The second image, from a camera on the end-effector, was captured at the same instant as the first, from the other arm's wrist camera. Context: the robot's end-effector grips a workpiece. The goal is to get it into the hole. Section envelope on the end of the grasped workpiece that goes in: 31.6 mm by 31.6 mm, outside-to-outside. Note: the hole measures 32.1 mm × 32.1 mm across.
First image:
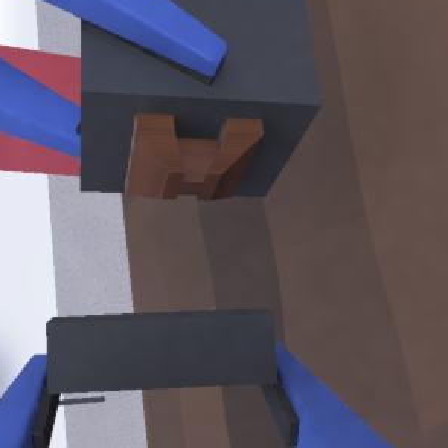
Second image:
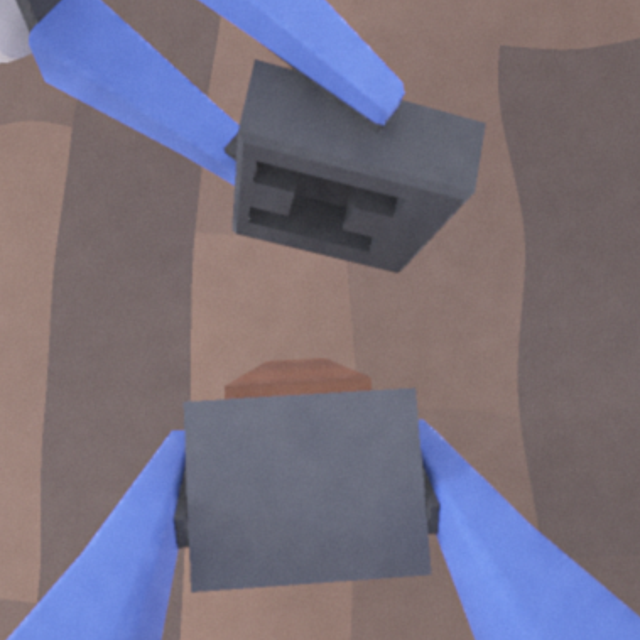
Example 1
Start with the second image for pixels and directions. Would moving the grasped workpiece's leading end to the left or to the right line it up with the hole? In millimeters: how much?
1.5 mm left
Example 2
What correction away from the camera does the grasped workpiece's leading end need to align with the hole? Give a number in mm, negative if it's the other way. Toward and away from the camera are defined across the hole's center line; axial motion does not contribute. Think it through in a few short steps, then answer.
The second image: leading end at (295, 364), hole at (319, 212)
The first image: leading end at (190, 187), hole at (150, 316)
Let g be the gap along the axis, d the offset away from the second image's camera, and s the offset to the right in the second image
s ≈ 1.5 mm
In the second image it looks 35.8 mm out along the axis: 0.91 g + 0.42 d = 35.8
In the first image it looks 12.2 mm across the axis (right is positive): 0.99 d - 0.1 s = 12.2
Solving: g = 33.6 mm, d = 12.5 mm
Answer: -12.5
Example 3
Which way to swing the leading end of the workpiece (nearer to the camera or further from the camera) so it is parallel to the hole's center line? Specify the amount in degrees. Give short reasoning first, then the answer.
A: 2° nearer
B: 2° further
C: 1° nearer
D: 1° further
If it were straight, the workpiece would be seen about 79° from end-on
It's seen about 81° from end-on
Its rear end leans 81 - 79 = 2° further from the camera, so its leading end points nearer to the camera
Answer: B
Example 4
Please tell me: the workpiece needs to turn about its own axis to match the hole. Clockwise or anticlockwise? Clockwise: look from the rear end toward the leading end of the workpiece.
clockwise
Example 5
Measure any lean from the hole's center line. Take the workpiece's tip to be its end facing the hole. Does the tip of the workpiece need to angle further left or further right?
Further right
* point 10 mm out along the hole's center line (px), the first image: (148, 277)
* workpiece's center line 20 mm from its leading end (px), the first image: (186, 123)
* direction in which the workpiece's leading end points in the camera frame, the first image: [0.05, 0.95, -0.32]
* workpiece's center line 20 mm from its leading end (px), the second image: (300, 447)
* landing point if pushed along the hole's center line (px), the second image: (321, 234)
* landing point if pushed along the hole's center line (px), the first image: (196, 314)
